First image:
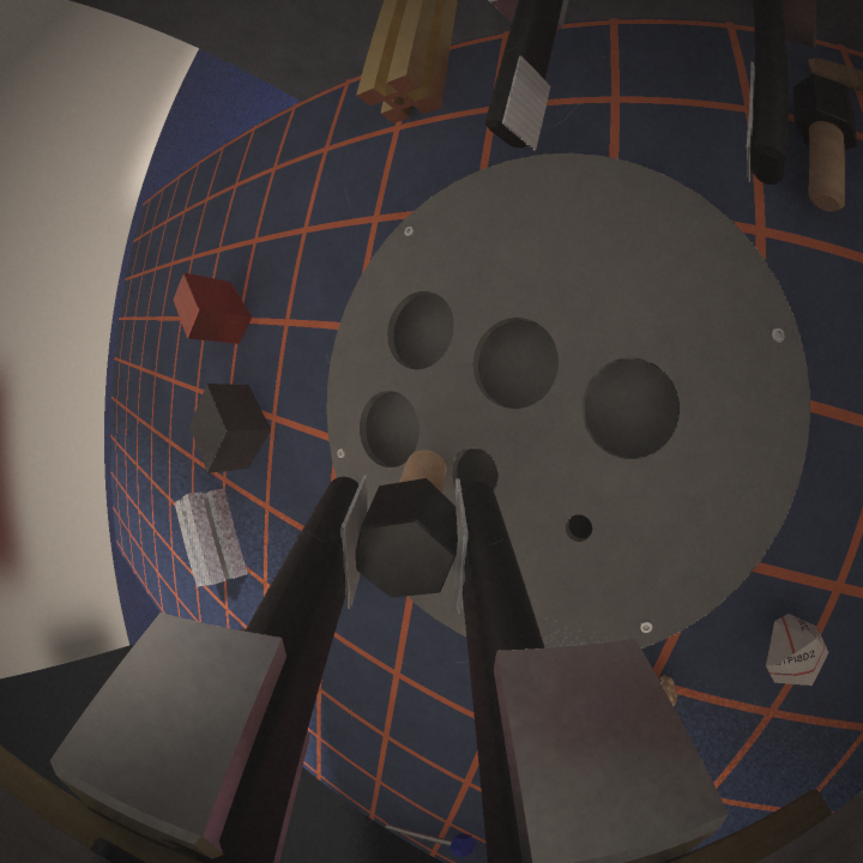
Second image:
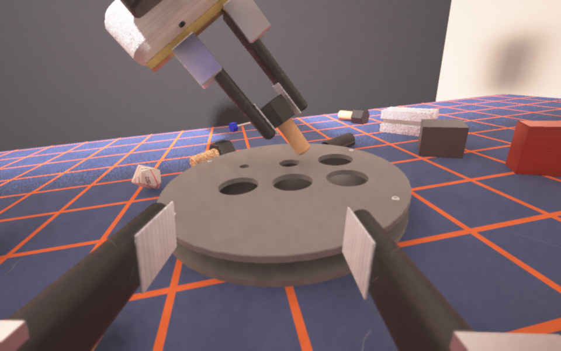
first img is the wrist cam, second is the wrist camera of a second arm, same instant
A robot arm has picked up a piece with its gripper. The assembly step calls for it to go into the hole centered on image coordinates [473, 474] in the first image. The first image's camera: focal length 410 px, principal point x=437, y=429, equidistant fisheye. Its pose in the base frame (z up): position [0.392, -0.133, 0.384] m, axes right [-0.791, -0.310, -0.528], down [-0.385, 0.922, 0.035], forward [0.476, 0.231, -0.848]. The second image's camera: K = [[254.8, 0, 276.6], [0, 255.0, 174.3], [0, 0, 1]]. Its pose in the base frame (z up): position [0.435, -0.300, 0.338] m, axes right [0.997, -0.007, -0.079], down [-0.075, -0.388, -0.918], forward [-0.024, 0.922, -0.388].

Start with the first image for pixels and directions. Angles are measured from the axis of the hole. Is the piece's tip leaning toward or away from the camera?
It's leaning away from the camera.

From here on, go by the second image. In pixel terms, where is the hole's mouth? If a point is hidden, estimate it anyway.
x=289, y=162

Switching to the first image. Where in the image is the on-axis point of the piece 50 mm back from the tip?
x=402, y=559

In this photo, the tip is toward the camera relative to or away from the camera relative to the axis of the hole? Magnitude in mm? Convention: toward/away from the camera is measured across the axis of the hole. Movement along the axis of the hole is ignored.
away, 12.4 mm

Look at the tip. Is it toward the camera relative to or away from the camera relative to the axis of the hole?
away

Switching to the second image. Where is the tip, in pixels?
x=304, y=151

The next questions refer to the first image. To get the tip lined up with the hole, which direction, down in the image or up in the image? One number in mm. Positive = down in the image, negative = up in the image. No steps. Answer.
6.5

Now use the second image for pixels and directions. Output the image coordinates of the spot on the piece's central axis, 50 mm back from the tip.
x=271, y=103

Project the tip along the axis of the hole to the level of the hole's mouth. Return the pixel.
x=305, y=160

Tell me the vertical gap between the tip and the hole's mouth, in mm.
8.1 mm

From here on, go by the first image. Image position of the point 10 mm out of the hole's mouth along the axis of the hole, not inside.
x=459, y=478

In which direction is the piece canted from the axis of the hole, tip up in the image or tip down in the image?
up

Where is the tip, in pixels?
x=426, y=465

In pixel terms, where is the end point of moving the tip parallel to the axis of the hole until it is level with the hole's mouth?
x=439, y=463

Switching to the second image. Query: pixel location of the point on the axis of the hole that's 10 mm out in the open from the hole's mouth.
x=288, y=151

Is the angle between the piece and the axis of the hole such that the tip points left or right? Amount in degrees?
right, 31 deg

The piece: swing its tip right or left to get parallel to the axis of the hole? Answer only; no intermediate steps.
left
